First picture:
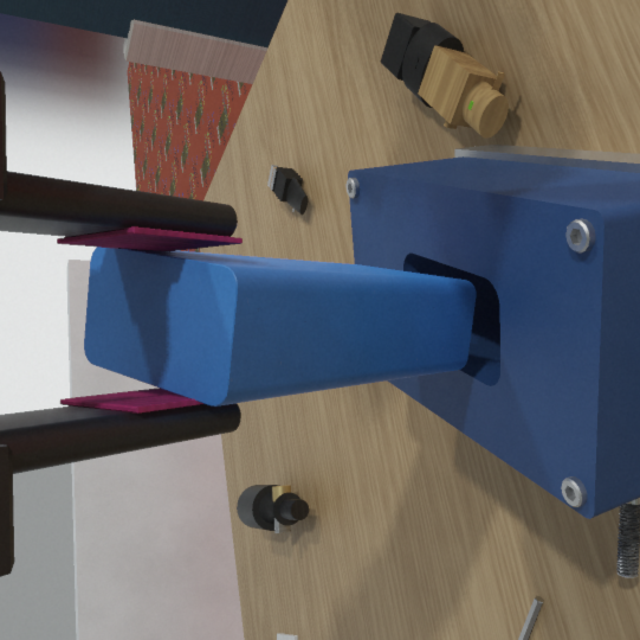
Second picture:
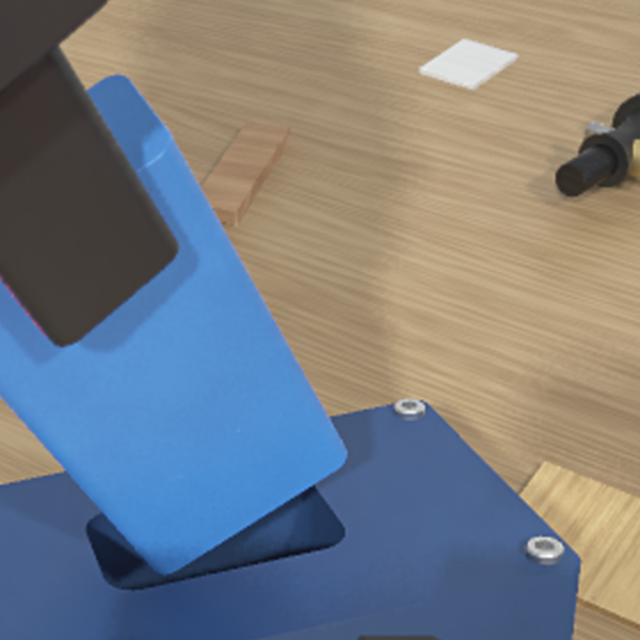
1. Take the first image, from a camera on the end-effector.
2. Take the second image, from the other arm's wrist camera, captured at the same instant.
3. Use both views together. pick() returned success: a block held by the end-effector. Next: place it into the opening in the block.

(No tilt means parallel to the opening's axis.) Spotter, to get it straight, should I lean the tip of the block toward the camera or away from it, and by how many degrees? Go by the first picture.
Toward the camera, 29°

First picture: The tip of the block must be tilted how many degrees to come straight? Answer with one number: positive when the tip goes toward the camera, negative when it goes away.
+29°

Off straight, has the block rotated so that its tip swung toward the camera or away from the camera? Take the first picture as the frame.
Away from the camera

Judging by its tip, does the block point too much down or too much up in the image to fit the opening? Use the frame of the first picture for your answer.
down

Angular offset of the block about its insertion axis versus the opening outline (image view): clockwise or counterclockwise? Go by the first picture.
counterclockwise

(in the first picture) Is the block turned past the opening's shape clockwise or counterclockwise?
counterclockwise

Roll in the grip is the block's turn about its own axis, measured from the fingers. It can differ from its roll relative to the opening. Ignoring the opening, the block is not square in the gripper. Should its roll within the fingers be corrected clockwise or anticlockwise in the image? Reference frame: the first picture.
Anticlockwise

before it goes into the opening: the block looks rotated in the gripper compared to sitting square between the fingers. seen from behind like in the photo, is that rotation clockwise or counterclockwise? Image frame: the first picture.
clockwise

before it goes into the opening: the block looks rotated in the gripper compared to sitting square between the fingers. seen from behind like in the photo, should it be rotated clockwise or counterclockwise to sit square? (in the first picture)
counterclockwise

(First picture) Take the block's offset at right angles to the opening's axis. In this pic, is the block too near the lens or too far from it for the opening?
Too far

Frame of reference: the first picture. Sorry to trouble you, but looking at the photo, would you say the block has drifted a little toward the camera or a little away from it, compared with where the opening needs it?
away

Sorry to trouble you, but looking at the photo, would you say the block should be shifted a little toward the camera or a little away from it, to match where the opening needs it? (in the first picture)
toward

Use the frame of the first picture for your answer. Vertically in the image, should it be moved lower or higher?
Lower
